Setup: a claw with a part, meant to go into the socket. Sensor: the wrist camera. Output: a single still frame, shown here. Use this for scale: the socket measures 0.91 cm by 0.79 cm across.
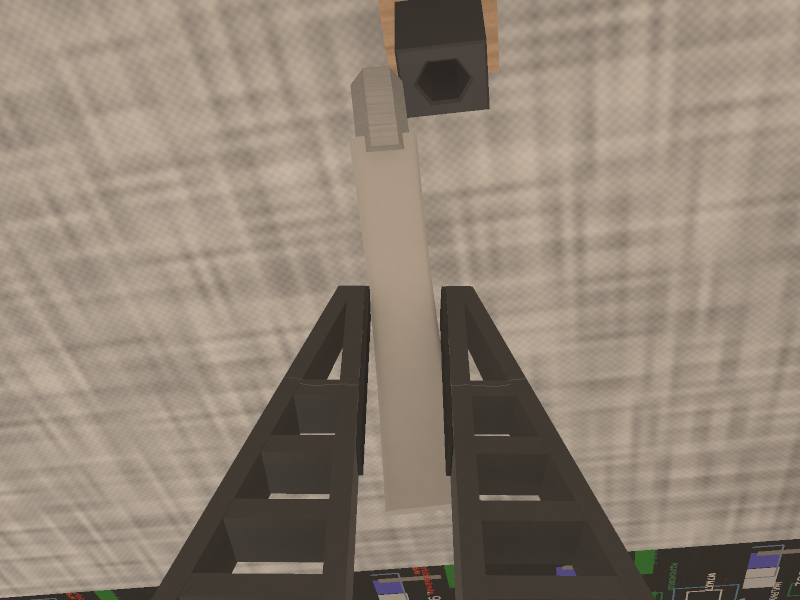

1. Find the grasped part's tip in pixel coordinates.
(376, 81)
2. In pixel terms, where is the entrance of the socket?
(443, 82)
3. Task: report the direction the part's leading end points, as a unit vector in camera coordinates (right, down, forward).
[-0.11, -0.91, 0.39]
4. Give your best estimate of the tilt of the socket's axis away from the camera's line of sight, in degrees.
35
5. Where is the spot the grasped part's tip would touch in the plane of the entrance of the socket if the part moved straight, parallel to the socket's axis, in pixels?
(376, 76)
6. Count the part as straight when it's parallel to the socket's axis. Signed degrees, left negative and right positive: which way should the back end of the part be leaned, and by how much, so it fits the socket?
-5°
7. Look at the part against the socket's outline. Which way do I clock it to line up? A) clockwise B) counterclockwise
B
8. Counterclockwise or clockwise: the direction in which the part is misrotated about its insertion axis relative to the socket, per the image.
clockwise
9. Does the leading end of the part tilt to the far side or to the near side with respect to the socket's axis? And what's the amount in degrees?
17 degrees to the near side
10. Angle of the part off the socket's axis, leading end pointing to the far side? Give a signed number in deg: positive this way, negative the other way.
-17
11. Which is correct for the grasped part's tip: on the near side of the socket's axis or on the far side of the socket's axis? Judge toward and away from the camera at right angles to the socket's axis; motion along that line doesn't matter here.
Near side
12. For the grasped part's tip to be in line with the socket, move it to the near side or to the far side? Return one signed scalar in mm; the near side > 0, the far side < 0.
-1.4
